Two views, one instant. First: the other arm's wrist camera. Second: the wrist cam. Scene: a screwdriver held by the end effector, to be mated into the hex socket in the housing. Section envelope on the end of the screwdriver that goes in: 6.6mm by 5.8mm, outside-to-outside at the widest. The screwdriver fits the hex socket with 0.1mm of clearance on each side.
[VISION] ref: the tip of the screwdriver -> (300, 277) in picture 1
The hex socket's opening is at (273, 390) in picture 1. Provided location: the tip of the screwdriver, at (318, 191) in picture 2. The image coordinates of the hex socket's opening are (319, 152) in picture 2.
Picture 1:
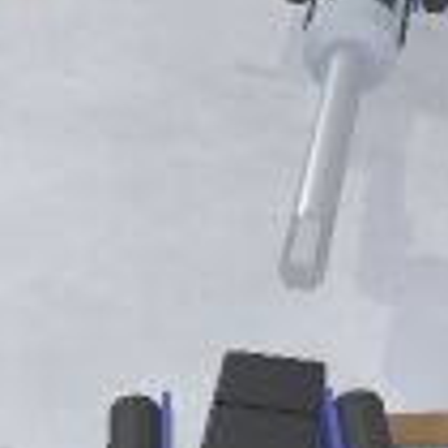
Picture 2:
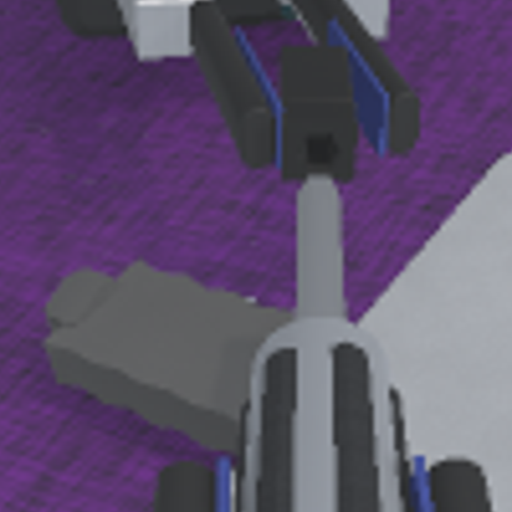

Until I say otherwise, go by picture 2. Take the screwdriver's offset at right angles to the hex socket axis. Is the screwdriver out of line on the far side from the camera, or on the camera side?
On the camera side, 3 mm.

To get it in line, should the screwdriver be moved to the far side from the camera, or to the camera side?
To the far side from the camera, 3 mm.

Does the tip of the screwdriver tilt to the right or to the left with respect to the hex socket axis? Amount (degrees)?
1° right

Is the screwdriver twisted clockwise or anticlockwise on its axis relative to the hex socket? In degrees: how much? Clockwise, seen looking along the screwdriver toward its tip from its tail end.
0°

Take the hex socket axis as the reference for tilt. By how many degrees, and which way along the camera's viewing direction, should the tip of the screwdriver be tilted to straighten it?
7° toward the camera

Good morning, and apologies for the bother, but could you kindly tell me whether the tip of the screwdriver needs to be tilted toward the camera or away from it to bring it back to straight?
Toward

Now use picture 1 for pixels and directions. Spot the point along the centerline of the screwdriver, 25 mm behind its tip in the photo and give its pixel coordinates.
(324, 168)

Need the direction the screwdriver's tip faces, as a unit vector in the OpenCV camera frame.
[-0.22, 0.67, -0.71]

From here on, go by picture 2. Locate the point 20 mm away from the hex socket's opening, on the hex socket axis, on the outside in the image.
(324, 209)

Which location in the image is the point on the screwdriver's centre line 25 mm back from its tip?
(319, 259)

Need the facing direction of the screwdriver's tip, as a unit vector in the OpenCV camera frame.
[0.04, -0.47, 0.88]

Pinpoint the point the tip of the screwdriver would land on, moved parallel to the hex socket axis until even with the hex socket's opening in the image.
(314, 135)

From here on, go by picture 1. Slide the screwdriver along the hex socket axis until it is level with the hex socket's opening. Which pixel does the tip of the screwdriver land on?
(282, 373)

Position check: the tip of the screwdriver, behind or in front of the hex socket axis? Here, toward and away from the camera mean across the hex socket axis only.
In front

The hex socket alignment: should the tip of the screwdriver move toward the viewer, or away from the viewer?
Away
